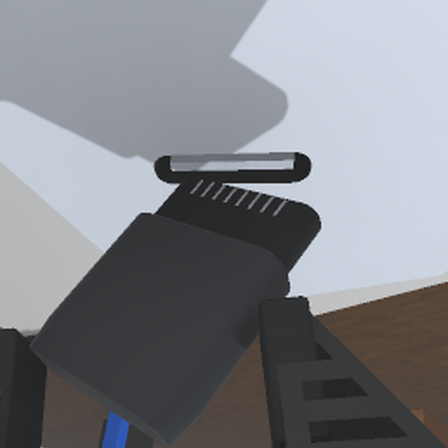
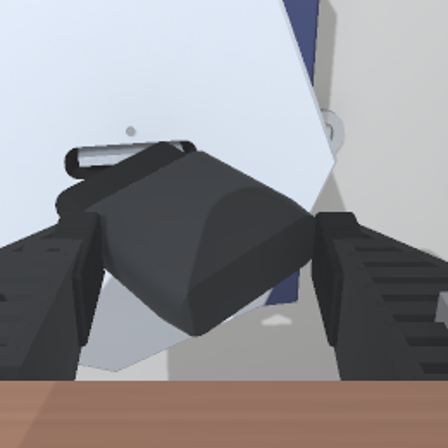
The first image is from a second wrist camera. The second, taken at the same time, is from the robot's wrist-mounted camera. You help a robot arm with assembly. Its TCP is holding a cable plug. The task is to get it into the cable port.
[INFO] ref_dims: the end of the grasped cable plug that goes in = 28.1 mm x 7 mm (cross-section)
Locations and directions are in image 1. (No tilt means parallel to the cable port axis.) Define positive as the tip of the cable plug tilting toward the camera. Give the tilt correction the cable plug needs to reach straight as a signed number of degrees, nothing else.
-2.1

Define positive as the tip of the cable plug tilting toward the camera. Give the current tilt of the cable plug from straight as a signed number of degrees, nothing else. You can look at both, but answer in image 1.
2.1

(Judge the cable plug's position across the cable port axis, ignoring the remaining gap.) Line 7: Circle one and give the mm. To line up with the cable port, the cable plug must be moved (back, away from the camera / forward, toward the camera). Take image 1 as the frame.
Back, away from the camera, 1 mm

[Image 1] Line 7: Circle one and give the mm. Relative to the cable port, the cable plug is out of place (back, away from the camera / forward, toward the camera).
Forward, toward the camera, 1 mm

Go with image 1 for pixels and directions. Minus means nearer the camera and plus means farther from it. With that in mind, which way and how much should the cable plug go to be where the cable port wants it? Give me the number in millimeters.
+1 mm

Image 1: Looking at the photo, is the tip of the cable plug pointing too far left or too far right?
It's pointing too far right.

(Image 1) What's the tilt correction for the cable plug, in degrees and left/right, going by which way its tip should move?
27.3° left

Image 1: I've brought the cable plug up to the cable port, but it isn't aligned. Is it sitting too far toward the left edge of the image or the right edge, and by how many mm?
The right edge, 4 mm

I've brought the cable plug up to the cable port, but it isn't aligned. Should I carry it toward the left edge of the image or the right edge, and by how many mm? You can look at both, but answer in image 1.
The left edge, 4 mm

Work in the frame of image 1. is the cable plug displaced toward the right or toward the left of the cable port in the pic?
toward the right

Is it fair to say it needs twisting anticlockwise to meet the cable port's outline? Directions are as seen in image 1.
No

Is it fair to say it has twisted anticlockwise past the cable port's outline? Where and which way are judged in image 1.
Yes

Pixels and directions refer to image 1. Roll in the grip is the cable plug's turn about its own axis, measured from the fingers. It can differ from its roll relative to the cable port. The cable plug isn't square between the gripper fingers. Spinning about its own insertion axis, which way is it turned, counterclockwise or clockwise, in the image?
counterclockwise

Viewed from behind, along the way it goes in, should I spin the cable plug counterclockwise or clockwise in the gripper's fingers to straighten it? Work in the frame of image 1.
clockwise
